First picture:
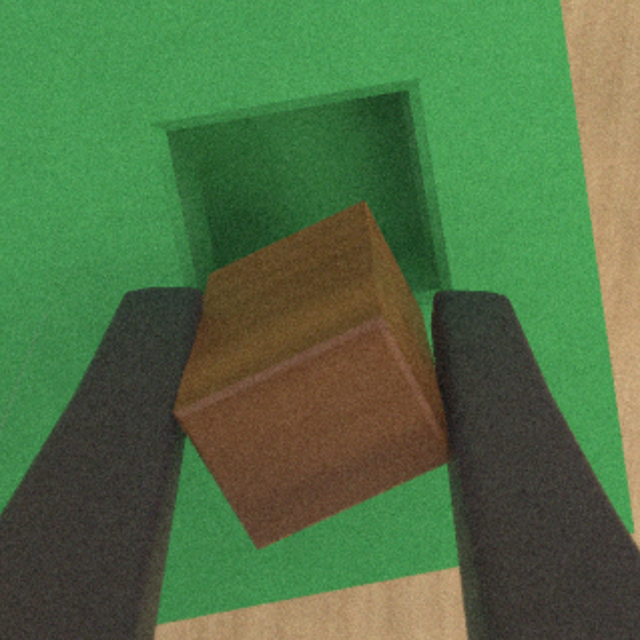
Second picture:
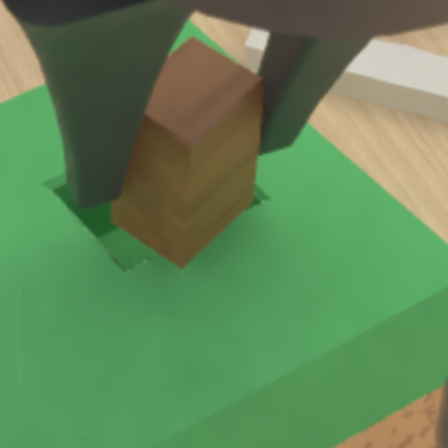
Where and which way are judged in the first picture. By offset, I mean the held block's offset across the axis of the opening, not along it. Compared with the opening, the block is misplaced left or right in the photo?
Right
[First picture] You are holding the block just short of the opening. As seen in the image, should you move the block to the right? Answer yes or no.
No
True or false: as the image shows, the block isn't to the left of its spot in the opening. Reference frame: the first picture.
True
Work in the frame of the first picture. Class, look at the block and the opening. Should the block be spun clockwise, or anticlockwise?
clockwise
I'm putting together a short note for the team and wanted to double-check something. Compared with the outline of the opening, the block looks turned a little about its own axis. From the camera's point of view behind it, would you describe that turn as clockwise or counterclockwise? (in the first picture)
Counterclockwise
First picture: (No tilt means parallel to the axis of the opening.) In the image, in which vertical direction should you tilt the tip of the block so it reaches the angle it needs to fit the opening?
Down
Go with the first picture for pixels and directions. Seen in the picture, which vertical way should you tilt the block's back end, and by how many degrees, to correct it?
Up, 7°
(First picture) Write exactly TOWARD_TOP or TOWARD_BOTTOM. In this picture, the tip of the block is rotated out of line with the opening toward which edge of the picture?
TOWARD_TOP
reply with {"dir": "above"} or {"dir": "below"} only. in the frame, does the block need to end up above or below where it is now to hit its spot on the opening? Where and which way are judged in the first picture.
{"dir": "above"}
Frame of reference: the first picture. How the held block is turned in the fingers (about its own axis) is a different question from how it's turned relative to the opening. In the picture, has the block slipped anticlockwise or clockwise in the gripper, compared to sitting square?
anticlockwise
